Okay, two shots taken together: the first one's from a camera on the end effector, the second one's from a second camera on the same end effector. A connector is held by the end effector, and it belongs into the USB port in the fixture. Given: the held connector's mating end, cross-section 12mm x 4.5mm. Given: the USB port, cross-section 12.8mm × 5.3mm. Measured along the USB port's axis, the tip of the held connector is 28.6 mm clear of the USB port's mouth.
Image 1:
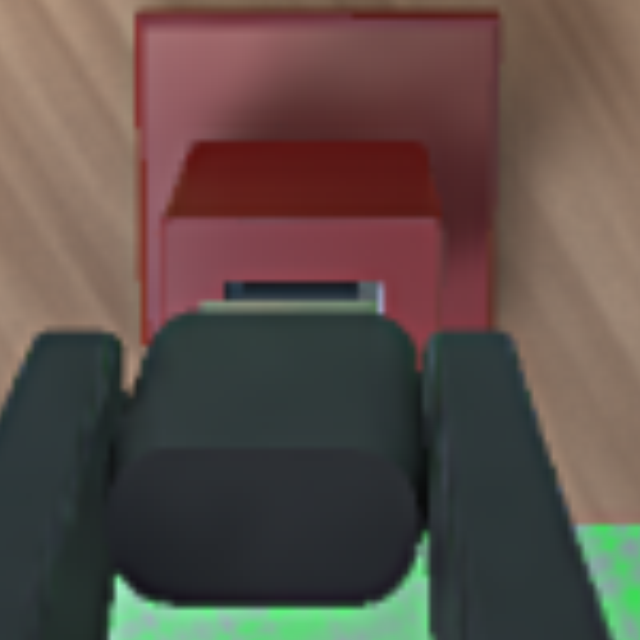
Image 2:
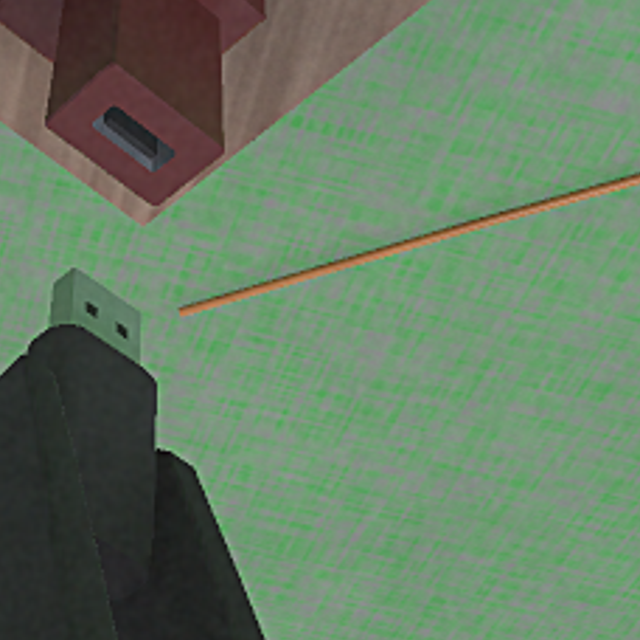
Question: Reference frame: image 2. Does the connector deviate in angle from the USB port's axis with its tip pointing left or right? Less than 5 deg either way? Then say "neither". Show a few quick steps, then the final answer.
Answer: Tip at [97, 297]
20 mm back along its center line: [89, 417]
If it were straight, that would be at [87, 416]
The difference has a component of 1.7 px right
At about 8.36 px/mm, that's 1.7 / 8.36 = 0.2 mm
Its rear end leans asin(0.2 / 20) = 1° that way, so its tip points left
=> neither
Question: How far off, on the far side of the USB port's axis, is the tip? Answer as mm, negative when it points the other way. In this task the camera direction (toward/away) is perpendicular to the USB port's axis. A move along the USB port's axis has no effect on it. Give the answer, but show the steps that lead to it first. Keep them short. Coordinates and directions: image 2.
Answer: Image 2: tip at [97, 297], USB port at [134, 139]
Image 1: tip at [289, 331], USB port at [301, 311]
Let g be the gap along the axis, d the offset away from image 2's camera, and s the offset to the right in image 2
s ≈ -3.5 mm
In image 2 it looks 21.1 mm out along the axis: 0.61 g + 0.79 d + 0.01 s = 21.1
In image 1 it looks 1.4 mm out along the axis: 0.25 g - 0.71 d + 0.66 s = 1.4
Solving: g = 28.4 mm, d = 4.8 mm
=> +4.8
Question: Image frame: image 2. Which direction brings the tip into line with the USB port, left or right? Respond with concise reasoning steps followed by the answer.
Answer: Tip at [97, 297], USB port at [134, 139]
Gap along the axis ≈ 28.6 mm
Pushed straight in, it lands at [109, 162]
Its miss has a component of 23.4 px left
Scale that way ≈ 6.72 px/mm
Offset = 23.4 / 6.72 = 3.5 mm
=> Right
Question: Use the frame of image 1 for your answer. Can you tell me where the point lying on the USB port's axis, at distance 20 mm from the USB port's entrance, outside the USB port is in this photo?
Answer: [296, 379]
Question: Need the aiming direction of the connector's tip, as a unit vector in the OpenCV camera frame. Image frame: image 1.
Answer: [0.02, -0.26, 0.97]
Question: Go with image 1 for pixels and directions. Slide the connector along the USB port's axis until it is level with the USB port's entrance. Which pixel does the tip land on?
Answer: [297, 241]
